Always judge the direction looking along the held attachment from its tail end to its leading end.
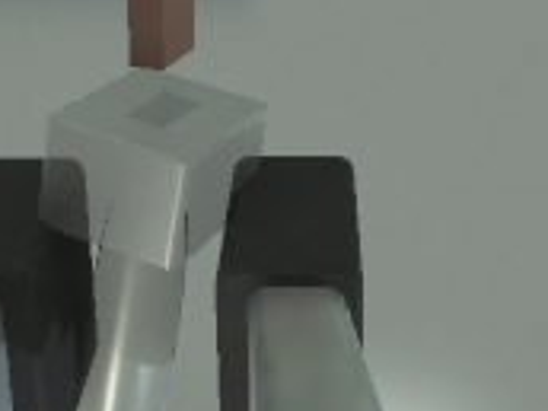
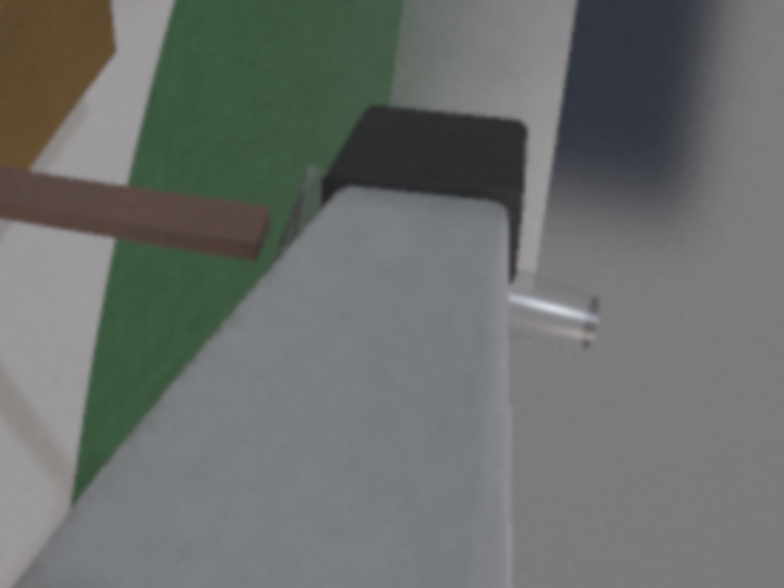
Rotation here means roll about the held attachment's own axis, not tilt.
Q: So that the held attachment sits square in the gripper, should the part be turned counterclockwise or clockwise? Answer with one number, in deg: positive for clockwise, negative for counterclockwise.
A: 20
